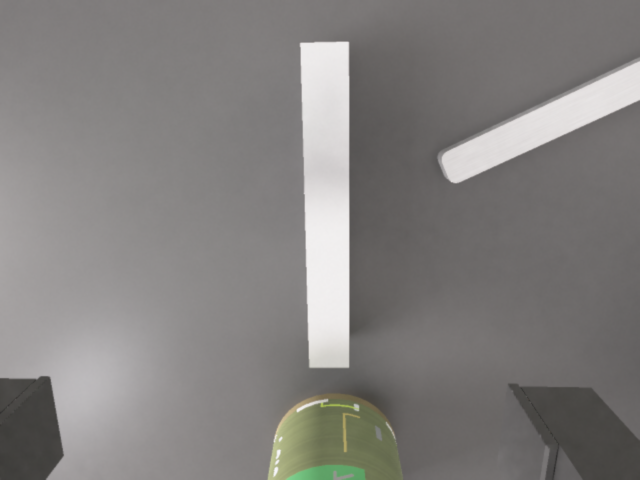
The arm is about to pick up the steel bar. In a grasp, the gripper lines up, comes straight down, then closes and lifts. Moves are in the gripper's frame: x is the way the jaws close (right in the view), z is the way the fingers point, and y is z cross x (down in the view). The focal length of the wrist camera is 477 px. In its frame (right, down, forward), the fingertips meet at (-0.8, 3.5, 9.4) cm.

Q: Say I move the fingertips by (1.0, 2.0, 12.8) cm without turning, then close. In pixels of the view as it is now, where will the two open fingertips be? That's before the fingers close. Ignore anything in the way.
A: (236, 280) and (424, 282)

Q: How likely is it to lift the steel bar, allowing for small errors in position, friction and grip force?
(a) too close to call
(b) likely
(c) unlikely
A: b
